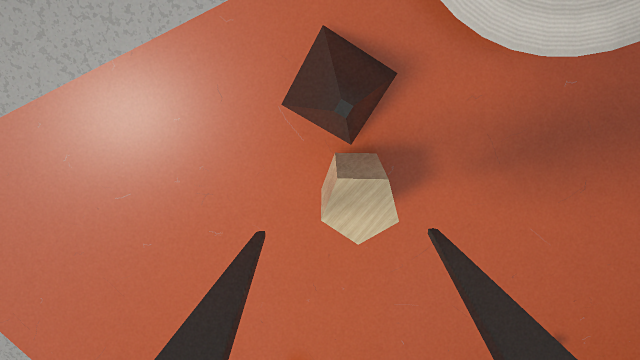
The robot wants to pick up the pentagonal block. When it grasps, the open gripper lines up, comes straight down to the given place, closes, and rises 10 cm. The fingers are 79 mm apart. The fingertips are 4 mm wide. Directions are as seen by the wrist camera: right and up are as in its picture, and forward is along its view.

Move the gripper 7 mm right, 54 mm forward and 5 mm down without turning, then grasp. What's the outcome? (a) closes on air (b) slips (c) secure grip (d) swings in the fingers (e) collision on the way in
a
